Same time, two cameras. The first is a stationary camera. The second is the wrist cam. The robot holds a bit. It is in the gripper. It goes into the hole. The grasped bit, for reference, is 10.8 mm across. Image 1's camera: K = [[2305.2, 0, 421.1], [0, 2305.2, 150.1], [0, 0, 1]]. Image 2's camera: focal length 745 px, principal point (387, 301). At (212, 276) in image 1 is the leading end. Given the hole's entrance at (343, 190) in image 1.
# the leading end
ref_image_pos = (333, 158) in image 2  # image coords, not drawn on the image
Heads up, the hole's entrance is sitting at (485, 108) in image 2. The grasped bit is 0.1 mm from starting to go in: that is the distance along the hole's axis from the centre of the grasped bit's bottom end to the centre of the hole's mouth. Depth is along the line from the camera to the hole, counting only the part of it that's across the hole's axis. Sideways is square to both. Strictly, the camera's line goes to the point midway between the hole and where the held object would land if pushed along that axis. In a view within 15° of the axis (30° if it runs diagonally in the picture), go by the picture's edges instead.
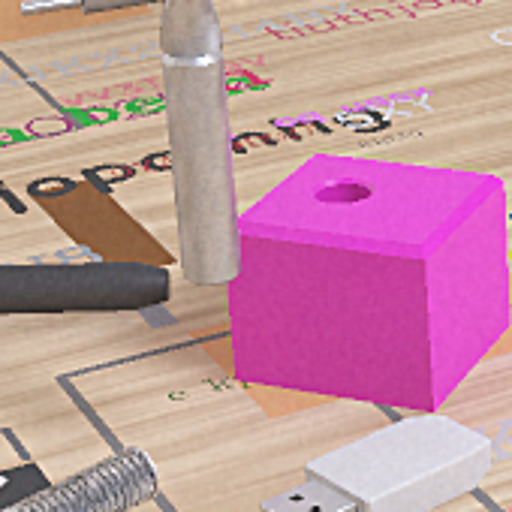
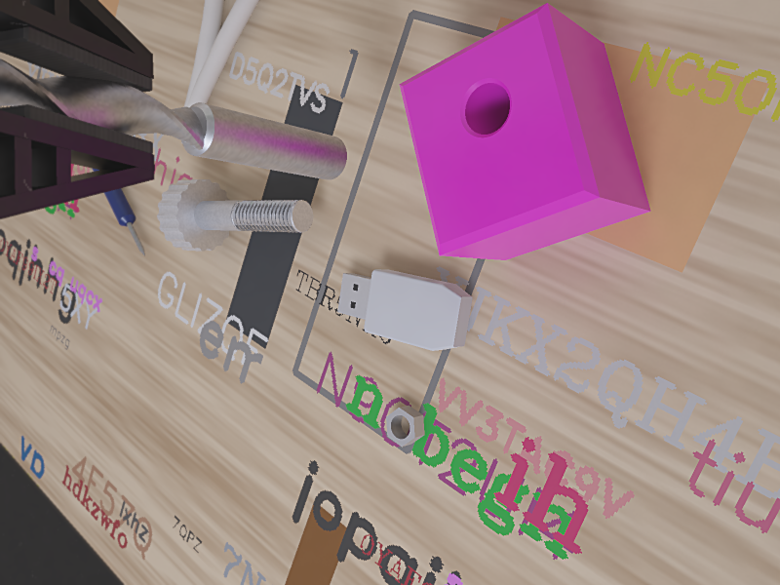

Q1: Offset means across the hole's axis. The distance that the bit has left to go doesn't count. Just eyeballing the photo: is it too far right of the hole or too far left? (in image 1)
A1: It's too far left.

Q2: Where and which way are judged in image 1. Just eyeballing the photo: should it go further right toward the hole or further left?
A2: It should go further right.

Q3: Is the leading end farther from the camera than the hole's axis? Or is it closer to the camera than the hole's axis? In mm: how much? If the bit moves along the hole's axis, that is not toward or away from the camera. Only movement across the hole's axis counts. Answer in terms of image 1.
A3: closer, 35 mm
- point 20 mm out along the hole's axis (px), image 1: (336, 95)
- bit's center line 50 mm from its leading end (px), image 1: (188, 13)
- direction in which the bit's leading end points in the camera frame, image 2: [0.60, -0.01, 0.80]
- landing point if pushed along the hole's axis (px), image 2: (333, 158)
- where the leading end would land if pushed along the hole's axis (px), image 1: (212, 277)

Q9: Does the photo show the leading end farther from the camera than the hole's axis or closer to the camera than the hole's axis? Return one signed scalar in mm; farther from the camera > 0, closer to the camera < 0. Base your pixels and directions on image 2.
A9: 38

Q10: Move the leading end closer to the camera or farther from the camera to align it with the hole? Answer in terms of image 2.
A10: closer
